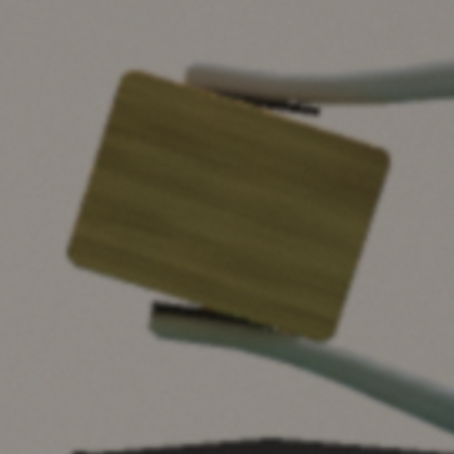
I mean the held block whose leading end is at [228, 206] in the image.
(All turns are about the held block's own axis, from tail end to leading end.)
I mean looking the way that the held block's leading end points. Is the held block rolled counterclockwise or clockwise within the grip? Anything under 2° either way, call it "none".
Counterclockwise

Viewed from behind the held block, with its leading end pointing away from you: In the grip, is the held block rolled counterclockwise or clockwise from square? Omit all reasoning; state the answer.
Counterclockwise

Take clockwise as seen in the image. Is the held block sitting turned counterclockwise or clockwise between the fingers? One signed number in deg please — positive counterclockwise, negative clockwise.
-9

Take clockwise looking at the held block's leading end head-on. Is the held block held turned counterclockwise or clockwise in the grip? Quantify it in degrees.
Clockwise, 9°

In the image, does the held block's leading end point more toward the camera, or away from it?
Toward
